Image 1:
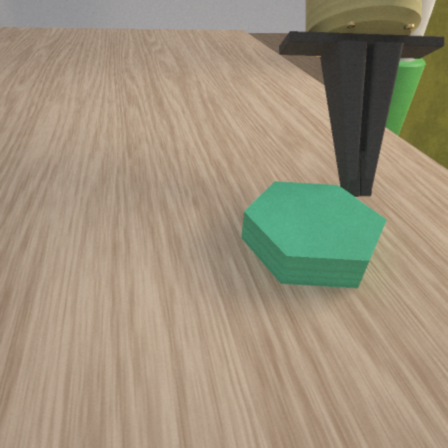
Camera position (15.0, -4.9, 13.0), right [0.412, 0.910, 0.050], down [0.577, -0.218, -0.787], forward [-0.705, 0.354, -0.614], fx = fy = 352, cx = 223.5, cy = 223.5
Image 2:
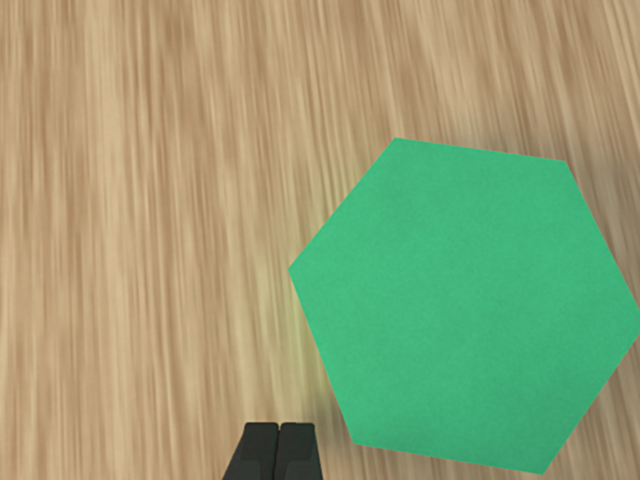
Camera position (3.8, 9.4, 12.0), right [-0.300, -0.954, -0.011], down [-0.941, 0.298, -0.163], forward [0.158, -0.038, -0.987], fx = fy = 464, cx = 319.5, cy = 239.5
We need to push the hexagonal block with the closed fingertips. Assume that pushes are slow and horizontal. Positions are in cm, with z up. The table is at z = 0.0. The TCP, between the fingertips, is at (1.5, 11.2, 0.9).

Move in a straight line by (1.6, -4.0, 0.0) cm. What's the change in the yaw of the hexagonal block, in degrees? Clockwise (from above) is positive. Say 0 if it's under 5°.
0

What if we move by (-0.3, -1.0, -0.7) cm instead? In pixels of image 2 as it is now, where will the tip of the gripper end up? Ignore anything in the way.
(325, 433)

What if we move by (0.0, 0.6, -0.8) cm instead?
(259, 439)
